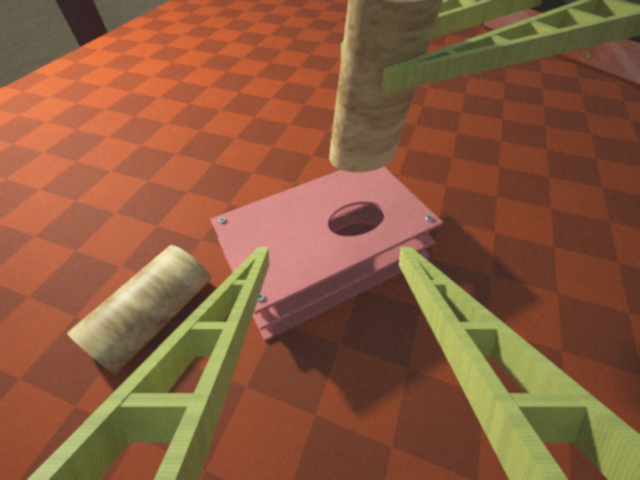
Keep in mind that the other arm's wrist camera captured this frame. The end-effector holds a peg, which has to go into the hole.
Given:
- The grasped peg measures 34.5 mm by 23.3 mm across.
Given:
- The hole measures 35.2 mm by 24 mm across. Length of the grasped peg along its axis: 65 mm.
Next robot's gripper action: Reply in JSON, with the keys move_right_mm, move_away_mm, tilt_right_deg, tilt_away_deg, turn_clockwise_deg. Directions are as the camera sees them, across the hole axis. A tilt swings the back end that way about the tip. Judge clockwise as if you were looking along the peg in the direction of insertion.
{"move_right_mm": 0.1, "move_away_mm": -1.3, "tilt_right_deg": -5, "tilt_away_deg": 0, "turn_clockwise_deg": 1}

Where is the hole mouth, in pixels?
(356, 218)

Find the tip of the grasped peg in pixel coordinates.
(363, 154)

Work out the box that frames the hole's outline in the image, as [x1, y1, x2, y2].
[327, 201, 384, 236]

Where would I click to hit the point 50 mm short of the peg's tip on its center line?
(388, 39)

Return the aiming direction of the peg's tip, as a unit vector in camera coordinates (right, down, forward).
[-0.08, 0.62, 0.78]

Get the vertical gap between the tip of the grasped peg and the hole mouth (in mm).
42.7 mm

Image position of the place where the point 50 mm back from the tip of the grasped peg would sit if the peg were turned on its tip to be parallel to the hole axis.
(375, 38)

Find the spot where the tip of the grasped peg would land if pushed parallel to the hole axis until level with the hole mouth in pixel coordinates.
(356, 216)
